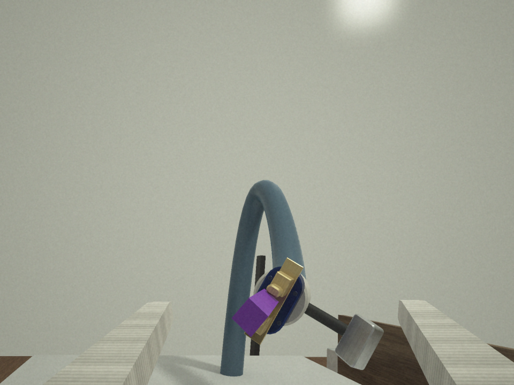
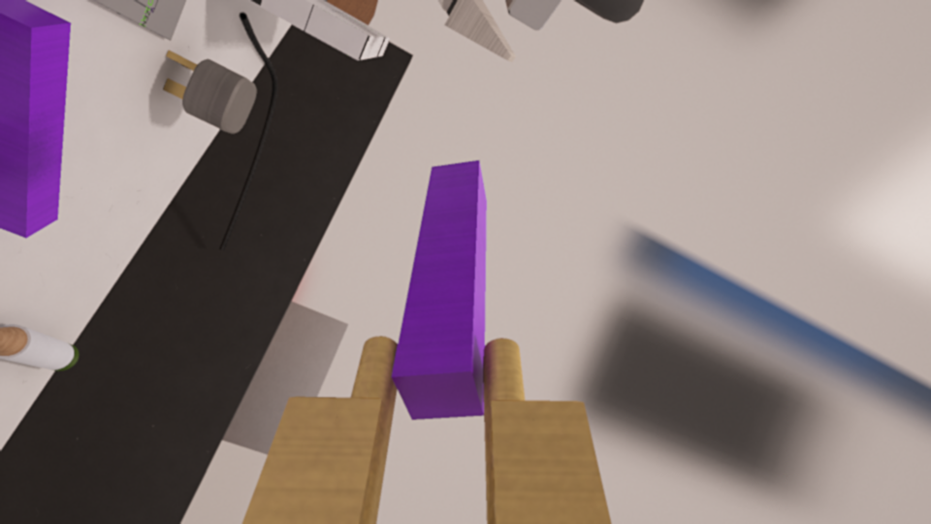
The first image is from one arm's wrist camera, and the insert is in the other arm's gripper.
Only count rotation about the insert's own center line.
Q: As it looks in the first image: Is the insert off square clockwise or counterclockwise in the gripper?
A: clockwise
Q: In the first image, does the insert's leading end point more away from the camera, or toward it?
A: toward
